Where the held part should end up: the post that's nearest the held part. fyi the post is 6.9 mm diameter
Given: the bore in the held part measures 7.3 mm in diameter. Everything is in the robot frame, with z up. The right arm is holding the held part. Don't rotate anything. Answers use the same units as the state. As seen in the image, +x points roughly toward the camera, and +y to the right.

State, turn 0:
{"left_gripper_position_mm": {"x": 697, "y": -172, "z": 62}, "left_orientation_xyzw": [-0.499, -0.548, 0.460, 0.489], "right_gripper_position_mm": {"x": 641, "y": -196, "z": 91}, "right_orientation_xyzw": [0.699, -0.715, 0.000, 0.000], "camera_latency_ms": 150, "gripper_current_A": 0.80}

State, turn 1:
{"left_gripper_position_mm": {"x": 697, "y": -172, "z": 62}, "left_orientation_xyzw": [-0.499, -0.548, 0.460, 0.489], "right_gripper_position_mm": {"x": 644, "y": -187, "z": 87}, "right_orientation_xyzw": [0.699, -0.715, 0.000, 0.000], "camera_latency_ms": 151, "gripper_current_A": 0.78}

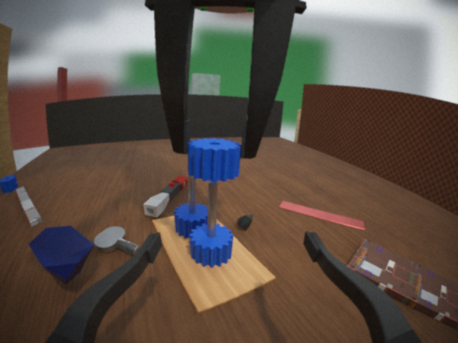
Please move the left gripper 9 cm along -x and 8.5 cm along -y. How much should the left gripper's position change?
{"x": -90, "y": -85, "z": 0}
